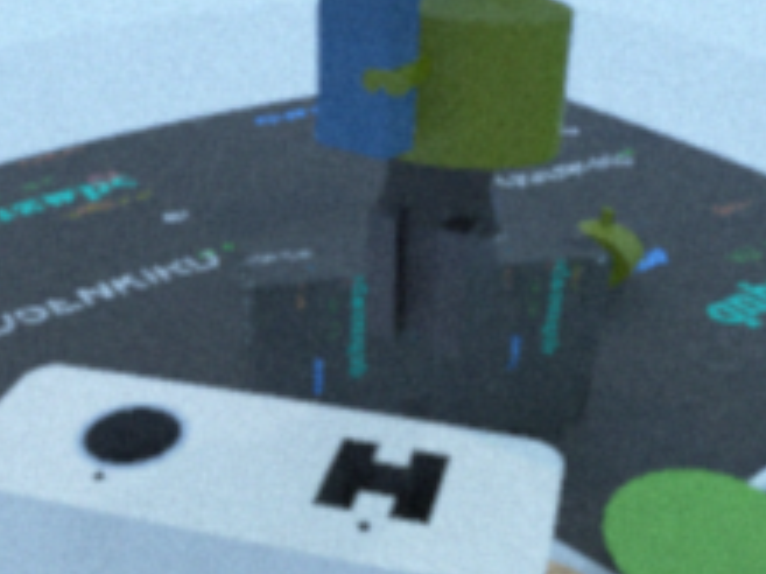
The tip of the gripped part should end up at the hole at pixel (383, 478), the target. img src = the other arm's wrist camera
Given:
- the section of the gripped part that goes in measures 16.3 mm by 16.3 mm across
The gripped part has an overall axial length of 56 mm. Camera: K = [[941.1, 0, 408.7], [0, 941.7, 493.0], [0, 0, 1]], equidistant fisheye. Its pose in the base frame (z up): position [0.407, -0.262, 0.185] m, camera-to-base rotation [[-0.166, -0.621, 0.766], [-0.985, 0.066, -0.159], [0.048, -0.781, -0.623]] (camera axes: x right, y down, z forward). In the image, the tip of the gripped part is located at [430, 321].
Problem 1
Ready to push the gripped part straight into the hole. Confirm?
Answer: Not yet. Swing the gripped part's rear end 6° away from the camera, pivoting on its leading end. Twist it 10° counterclockwise, as seen from its rear end. Shift the gripped part 6.2 mm left and 27.8 mm toward the camera. Then guide it straight in.

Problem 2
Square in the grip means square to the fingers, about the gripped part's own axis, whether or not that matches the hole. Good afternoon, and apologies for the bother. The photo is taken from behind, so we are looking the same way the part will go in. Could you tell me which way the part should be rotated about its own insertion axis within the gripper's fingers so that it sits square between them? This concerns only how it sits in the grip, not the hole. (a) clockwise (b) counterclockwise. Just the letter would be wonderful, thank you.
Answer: a

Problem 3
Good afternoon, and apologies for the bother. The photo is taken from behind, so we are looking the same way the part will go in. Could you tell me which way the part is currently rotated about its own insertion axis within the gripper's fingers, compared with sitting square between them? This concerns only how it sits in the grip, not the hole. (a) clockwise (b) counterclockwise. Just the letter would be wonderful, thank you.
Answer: b

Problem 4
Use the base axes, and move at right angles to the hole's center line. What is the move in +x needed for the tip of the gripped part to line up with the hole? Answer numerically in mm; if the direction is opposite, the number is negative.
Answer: -26.1

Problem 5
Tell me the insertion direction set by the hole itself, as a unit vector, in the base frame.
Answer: [0.00, 0.00, -1.00]

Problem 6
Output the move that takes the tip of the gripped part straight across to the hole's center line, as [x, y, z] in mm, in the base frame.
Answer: [-26.1, 11.5, 0.0]

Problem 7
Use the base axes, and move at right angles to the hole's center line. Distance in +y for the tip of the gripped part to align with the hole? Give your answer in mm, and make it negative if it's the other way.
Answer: 11.5

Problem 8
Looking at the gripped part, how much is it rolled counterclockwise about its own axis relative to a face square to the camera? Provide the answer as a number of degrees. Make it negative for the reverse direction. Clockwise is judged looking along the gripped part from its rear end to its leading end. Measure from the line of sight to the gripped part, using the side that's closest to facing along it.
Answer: -20

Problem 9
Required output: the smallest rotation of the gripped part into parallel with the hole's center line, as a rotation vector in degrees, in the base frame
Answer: [2, 5, 0]
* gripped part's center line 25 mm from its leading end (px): [437, 189]
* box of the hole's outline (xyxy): [311, 438, 450, 523]
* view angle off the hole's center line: 52°
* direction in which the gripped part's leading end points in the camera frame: [-0.03, 0.71, 0.70]

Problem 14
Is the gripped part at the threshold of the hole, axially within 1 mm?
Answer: no
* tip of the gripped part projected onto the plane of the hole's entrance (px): [426, 384]
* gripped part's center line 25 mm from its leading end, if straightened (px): [440, 183]
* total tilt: 6°
